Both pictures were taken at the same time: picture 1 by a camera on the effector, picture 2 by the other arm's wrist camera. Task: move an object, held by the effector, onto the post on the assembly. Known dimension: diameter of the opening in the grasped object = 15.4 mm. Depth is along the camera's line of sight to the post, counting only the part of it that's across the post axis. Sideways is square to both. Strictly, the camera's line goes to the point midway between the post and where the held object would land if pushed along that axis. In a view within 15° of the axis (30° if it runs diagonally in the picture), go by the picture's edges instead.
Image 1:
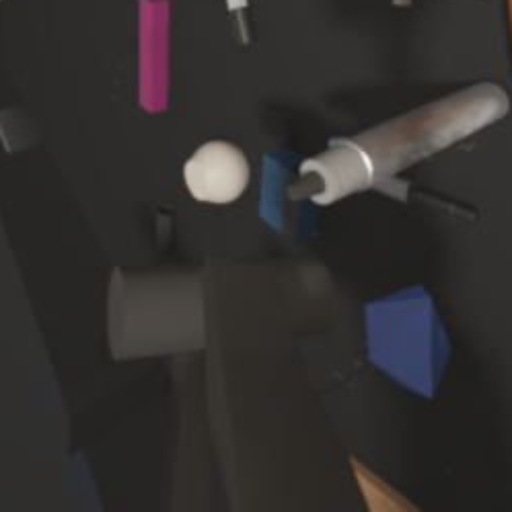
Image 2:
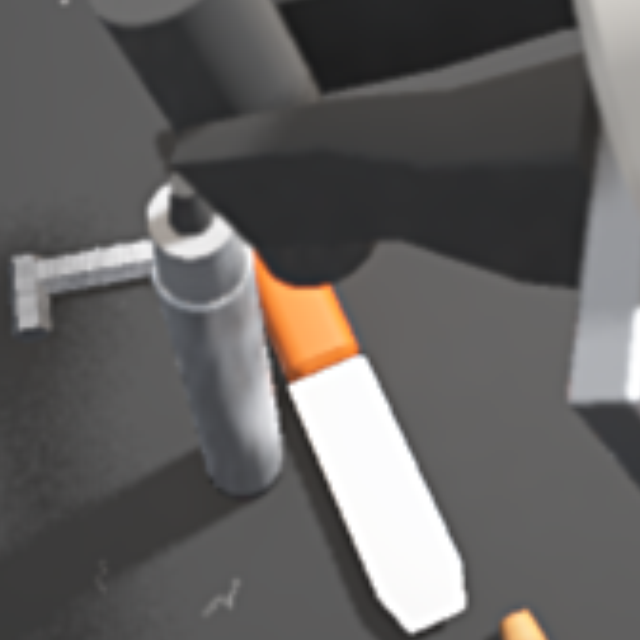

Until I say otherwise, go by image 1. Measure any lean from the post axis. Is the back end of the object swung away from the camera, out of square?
Yes

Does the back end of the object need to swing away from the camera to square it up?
No

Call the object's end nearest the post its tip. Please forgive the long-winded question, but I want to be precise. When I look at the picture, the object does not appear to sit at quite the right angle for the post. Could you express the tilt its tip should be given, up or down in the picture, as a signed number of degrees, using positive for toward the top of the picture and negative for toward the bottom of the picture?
+20°

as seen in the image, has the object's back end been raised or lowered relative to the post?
it's been raised.

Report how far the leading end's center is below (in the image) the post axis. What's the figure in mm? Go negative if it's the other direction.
24

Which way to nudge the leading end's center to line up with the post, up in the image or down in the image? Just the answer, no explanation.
Up
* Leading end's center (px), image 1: x=316, y=292
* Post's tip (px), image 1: x=292, y=193
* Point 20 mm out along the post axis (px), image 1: x=239, y=218
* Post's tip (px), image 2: x=184, y=183
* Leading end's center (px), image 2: x=320, y=234
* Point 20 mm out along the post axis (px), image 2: x=168, y=109
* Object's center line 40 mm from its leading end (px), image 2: x=203, y=37
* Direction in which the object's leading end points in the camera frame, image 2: [0.35, 0.67, 0.65]
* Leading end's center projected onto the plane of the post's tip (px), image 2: x=322, y=264
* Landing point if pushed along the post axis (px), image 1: x=338, y=278

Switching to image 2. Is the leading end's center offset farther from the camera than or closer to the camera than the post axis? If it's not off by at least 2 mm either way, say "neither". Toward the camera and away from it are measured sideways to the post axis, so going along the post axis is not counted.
Closer

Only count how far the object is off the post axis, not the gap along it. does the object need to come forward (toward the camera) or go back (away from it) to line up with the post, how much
back, 16 mm
